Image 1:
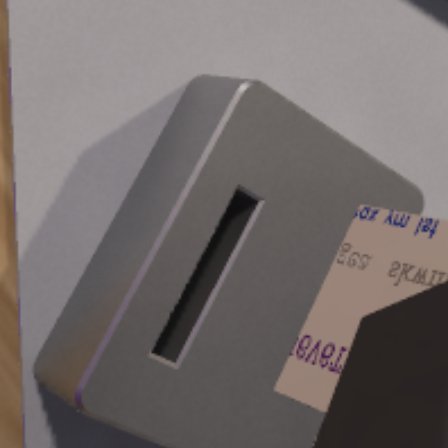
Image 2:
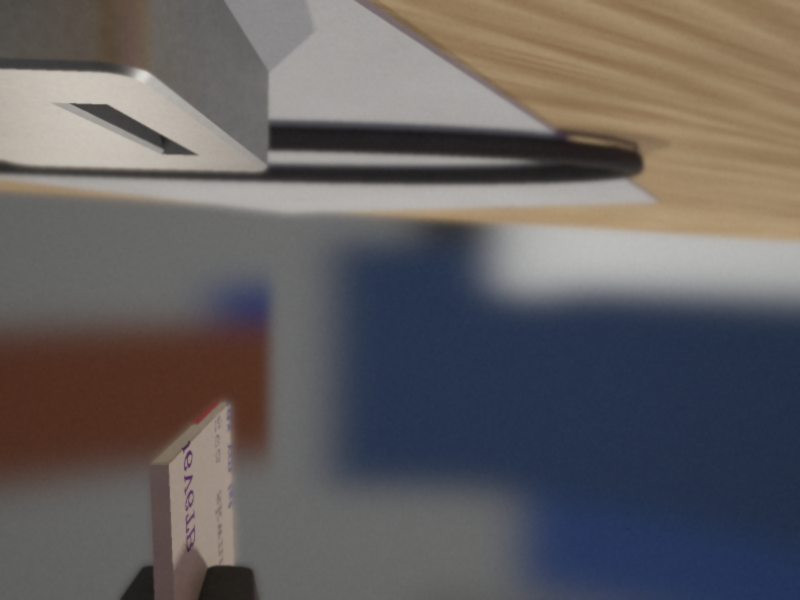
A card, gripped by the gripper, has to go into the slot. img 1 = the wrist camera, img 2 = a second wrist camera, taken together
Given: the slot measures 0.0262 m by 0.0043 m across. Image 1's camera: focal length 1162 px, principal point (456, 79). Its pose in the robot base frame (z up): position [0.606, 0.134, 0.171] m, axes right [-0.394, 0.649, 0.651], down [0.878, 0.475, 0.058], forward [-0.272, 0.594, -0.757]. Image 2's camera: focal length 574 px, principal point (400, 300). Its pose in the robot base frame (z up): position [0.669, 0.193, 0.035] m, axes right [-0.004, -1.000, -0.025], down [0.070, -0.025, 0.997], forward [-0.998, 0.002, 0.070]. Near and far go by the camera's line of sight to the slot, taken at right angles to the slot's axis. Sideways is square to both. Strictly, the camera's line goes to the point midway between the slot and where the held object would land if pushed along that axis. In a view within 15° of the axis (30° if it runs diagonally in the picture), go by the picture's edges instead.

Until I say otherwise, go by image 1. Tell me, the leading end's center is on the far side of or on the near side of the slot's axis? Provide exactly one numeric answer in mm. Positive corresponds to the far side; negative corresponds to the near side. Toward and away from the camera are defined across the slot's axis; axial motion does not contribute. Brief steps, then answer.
Image 1: leading end at (323, 298), slot at (208, 275)
Image 2: leading end at (196, 426), slot at (139, 134)
Let g be the gap along the axis, d the offset away from image 1's camera, and s the offset downward in image 1
s ≈ -2.4 mm
In image 1 it looks 13.6 mm out along the axis: 0.52 g + 0.85 d + 0.01 s = 13.6
In image 2 it looks 35.2 mm out along the axis: 0.98 g + 0.09 d - 0.16 s = 35.2
Solving: g = 36.1 mm, d = -6.0 mm
So: -6.0
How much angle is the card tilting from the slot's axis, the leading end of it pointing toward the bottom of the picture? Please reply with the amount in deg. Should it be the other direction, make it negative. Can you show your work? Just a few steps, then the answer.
Leading end at (323, 298)
10 mm back along its center line: (372, 312)
If it were straight, that would be at (373, 315)
The difference has a component of 2.8 px toward the top of the picture
At about 9.0 px/mm, that's 2.8 / 9.0 = 0.3 mm
Its rear end leans asin(0.3 / 10) = 2° that way, so its leading end points toward the bottom of the picture
So: 2
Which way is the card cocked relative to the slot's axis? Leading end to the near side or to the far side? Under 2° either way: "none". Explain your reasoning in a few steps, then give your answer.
Leading end at (323, 298)
10 mm back along its center line: (372, 312)
If it were straight, that would be at (373, 315)
The difference has a component of 1.4 px to the near side
At about 6.84 px/mm, that's 1.4 / 6.84 = 0.2 mm
Its rear end leans asin(0.2 / 10) = 1° that way, so its leading end points to the far side
So: none
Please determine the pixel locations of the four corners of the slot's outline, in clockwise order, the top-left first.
(239, 189), (261, 201), (176, 364), (152, 353)
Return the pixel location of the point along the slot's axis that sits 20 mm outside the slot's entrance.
(282, 303)
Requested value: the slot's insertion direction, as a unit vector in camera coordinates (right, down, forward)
[-0.65, -0.06, 0.76]
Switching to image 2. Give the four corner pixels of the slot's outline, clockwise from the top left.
(58, 104), (104, 105), (194, 154), (164, 154)
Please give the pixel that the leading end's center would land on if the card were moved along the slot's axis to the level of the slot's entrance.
(196, 138)
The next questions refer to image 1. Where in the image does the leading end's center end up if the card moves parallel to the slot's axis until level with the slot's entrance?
(181, 247)
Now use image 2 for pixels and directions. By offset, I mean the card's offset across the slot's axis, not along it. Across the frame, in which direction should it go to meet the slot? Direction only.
left
